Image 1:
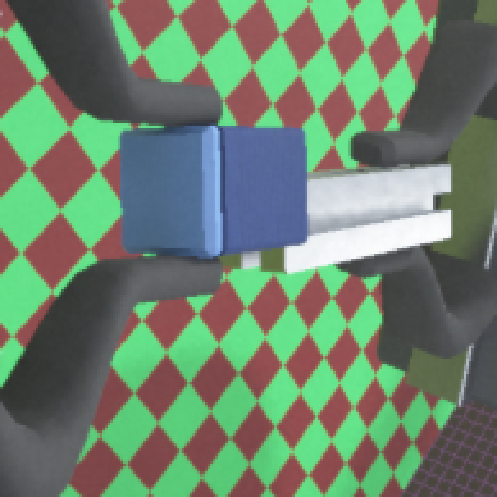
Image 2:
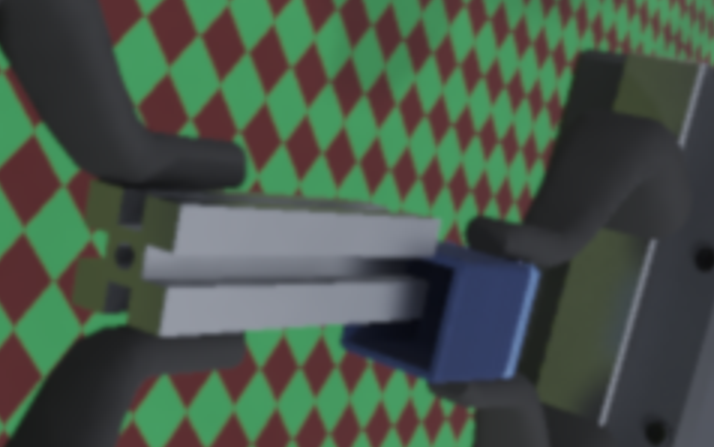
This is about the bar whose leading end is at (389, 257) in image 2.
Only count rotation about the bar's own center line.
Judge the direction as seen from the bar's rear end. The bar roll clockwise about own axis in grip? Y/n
yes
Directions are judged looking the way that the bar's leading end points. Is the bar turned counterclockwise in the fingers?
no
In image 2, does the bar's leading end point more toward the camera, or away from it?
away
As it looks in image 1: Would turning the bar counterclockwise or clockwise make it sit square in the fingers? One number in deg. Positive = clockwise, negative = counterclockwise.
13
